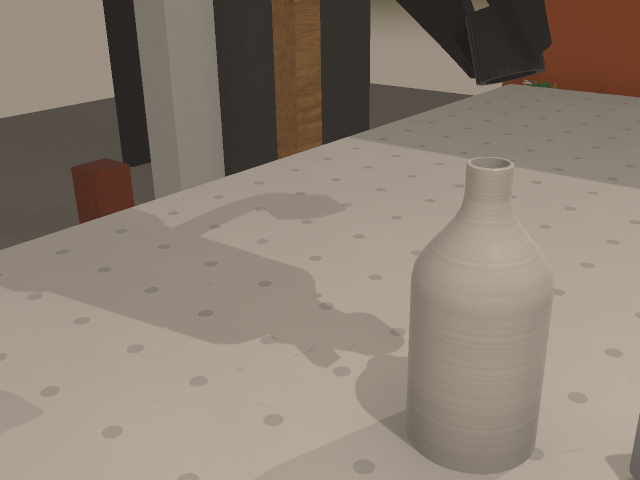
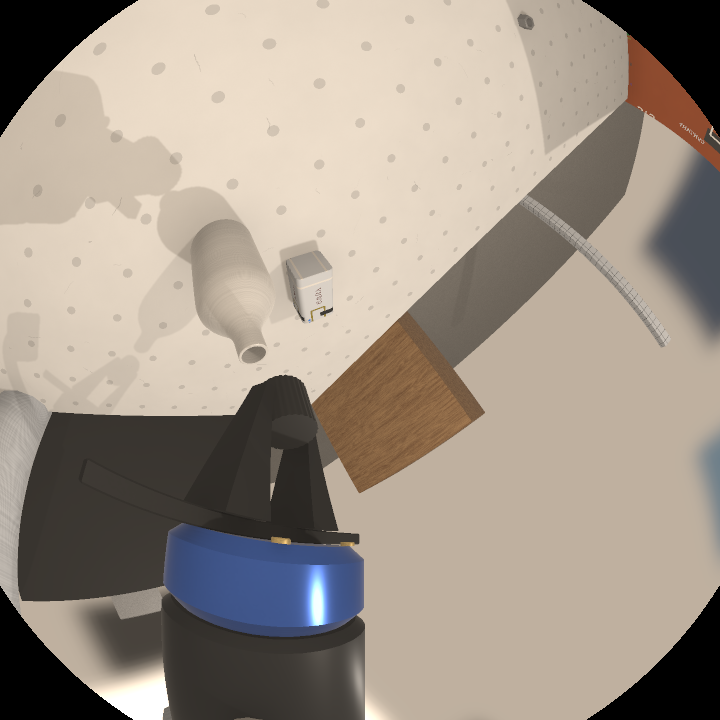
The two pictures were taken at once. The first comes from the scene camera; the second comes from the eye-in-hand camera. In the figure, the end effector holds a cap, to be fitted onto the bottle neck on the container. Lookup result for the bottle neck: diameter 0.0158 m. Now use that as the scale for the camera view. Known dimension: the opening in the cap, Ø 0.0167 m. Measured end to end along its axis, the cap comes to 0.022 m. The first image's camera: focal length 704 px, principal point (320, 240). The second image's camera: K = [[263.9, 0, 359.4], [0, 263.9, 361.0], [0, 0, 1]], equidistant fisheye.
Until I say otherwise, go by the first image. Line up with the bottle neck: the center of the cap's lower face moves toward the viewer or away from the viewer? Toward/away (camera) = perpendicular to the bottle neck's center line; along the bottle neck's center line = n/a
Toward
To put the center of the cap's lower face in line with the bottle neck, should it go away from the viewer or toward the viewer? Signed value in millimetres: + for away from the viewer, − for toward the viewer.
-4.7
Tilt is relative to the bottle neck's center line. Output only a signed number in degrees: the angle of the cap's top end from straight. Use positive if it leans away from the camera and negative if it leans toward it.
15
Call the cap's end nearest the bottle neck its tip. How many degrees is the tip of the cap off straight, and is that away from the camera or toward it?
15°, toward the camera
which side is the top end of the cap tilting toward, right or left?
left
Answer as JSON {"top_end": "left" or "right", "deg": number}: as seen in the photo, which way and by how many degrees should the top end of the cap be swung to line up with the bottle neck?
{"top_end": "right", "deg": 14}
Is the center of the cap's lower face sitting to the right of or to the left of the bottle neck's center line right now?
Right
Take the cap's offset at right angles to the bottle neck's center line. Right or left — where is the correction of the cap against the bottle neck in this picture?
Left
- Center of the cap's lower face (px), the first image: (510, 77)
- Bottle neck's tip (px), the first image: (490, 162)
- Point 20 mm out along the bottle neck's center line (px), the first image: (495, 103)
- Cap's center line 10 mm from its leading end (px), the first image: (505, 46)
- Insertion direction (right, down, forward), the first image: [0.02, 0.93, 0.38]
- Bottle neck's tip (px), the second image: (253, 355)
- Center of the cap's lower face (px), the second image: (281, 394)
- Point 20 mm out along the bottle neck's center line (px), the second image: (266, 388)
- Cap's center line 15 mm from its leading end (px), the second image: (287, 420)
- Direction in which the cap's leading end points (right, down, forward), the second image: [-0.35, -0.60, 0.71]
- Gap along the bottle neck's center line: 27.6 mm
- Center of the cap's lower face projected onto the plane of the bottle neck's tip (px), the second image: (262, 347)
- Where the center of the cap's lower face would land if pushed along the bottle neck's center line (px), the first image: (503, 159)
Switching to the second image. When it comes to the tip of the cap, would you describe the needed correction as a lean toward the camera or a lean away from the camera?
Toward
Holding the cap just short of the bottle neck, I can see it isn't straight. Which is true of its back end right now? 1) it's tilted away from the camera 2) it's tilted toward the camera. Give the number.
2
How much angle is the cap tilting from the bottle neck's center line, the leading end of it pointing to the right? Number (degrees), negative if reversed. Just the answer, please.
+9
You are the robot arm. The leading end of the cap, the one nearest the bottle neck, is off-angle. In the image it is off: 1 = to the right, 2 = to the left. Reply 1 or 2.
1
